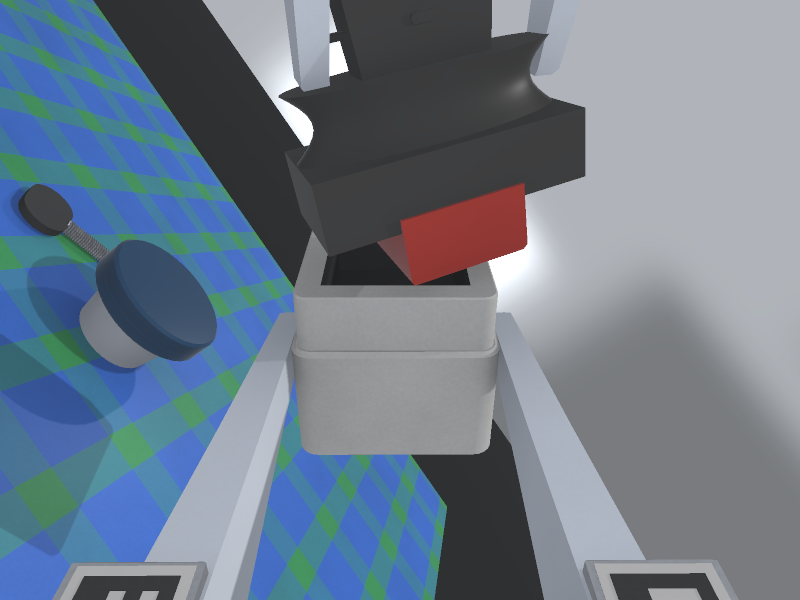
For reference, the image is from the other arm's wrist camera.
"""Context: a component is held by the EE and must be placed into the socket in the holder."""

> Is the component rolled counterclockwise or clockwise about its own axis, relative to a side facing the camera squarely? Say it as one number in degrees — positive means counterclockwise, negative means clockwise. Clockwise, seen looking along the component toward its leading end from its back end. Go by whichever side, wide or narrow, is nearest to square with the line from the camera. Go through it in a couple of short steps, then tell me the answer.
Across its leading end, its midline runs from [393, 261] to [495, 228]
Square to the camera, that would run from [390, 252] to [501, 236]
So it's rolled about 21° counterclockwise
Final answer: 21

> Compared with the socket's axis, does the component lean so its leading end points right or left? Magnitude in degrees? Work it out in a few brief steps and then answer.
Leading end at [445, 244]
50 mm back along its center line: [413, 10]
If it were straight, that would be at [456, 5]
The difference has a component of 42.9 px left
At about 5.26 px/mm, that's 42.9 / 5.26 = 8.2 mm
Its back end leans asin(8.2 / 50) = 9° that way, so its leading end points right
Final answer: 9° right

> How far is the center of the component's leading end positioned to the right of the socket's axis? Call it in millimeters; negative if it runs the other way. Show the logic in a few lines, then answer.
Leading end at [445, 244], socket at [395, 253]
Gap along the axis ≈ 4.4 mm
Pushed straight in, it lands at [444, 261]
Its miss has a component of 49.3 px right
Scale that way ≈ 4.17 px/mm
Offset = 49.3 / 4.17 = 11.8 mm
Final answer: 11.8

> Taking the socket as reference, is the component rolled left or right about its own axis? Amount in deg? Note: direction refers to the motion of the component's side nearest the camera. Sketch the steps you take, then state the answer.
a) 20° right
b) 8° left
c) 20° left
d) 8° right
Across its leading end, its midline runs from [393, 261] to [495, 228]
Matched to the socket, that would run from [390, 253] to [501, 236]
So it's rolled about 20° right
Final answer: a

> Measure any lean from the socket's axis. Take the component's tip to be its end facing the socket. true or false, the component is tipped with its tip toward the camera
false

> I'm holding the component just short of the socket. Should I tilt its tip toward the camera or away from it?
Toward the camera.

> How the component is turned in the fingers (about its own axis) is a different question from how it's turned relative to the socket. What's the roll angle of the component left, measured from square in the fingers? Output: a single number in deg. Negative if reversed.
0

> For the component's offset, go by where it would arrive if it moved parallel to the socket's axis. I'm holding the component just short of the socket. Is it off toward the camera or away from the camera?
It's off toward the camera.

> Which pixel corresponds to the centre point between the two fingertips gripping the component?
[432, 80]

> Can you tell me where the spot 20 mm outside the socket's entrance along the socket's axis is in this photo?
[395, 173]

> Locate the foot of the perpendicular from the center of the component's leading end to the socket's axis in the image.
[395, 236]
